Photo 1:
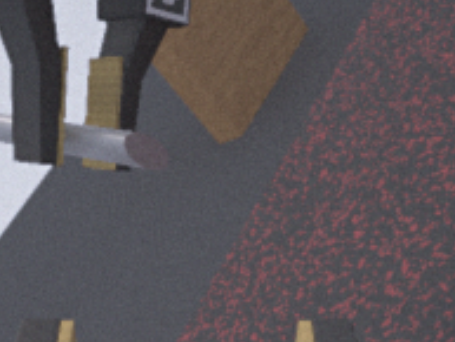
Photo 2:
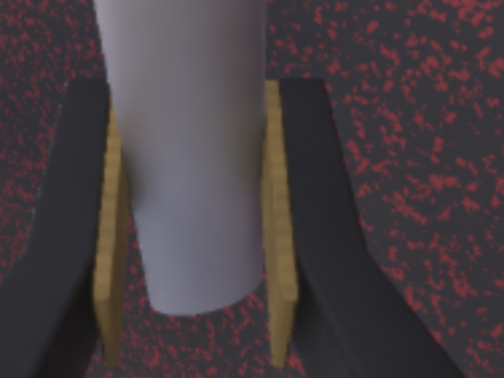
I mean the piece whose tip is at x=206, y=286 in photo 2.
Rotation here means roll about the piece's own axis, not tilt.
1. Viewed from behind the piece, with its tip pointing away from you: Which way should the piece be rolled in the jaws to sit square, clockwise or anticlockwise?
Clockwise
